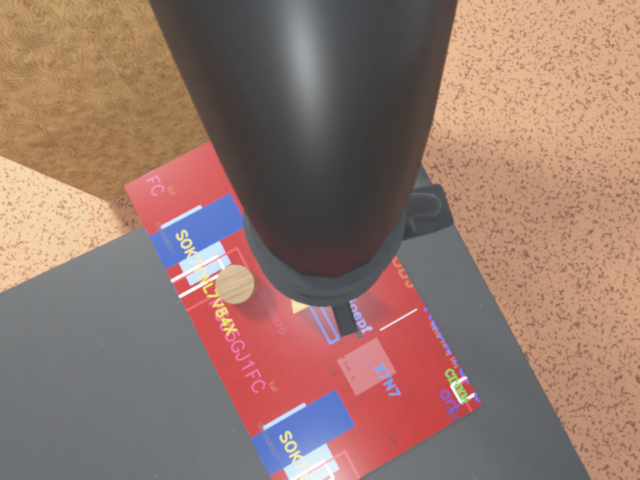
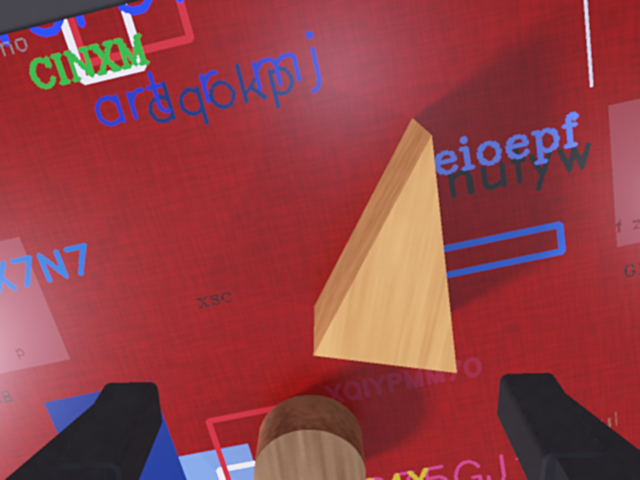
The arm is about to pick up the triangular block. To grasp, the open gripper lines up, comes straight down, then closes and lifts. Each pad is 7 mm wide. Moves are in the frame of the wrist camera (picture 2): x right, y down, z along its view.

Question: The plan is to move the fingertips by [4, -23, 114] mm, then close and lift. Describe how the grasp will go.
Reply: A finger hits the triangular block on the way in.

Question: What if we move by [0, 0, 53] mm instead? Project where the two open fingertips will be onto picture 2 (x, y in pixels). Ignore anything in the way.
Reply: [212, 350] and [439, 345]

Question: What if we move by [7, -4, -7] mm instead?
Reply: [190, 394] and [550, 386]
